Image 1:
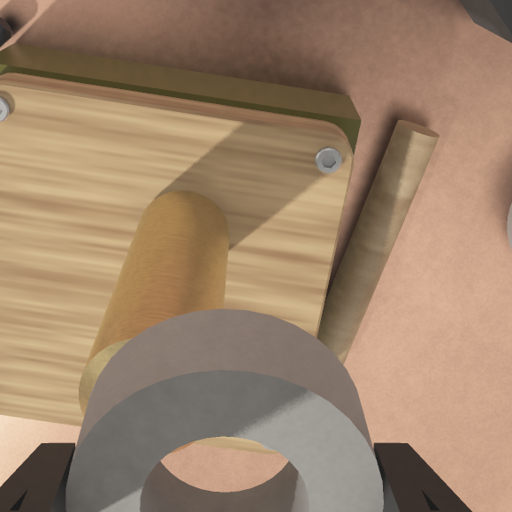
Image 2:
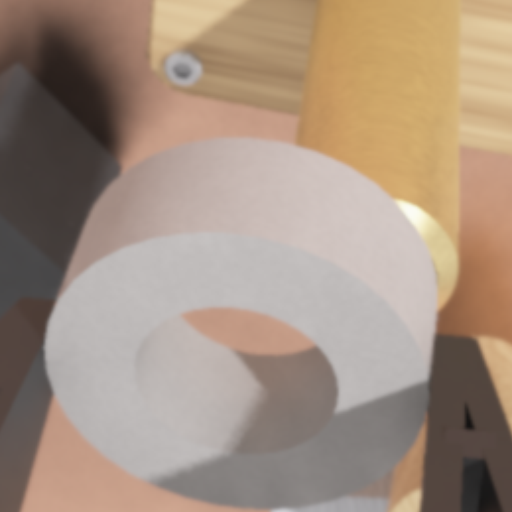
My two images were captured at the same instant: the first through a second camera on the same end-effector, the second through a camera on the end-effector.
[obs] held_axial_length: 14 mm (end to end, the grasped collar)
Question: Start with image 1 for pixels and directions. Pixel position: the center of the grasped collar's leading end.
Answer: (224, 431)
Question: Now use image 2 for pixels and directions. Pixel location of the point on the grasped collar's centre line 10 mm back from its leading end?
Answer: (243, 352)
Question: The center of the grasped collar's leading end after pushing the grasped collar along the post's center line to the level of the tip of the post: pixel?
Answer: (261, 264)
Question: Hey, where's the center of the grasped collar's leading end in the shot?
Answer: (258, 285)
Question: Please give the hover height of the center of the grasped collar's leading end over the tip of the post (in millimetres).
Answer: 3.4 mm
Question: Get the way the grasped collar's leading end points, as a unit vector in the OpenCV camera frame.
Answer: [0.10, -0.70, 0.71]
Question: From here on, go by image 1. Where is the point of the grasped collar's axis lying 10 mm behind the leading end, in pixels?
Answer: (224, 482)
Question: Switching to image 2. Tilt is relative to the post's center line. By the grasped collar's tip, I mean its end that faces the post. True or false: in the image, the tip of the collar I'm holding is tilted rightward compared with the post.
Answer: True
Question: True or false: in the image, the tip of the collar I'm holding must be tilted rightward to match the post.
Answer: False
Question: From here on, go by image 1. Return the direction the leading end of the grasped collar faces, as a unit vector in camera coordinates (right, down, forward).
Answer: [0.00, -0.34, 0.94]
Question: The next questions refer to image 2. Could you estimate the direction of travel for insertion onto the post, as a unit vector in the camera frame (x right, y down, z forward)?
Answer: [0.06, -0.70, 0.71]
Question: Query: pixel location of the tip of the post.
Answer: (366, 280)
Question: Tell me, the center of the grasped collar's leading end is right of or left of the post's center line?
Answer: Left
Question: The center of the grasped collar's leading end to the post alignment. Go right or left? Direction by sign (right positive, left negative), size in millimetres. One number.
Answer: +11.1
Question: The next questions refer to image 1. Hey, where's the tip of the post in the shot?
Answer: (145, 406)
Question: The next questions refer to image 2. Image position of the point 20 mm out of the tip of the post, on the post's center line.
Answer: (355, 417)
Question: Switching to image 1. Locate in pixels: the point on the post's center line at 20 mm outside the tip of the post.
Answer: (122, 509)
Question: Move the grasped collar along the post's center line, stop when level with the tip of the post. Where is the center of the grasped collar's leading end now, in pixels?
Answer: (225, 416)
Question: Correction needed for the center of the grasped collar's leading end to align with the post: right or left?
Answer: Left
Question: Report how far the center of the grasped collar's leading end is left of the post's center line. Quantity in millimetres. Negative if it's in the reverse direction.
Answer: -11.1
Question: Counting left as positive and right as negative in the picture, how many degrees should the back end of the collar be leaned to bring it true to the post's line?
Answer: 2°
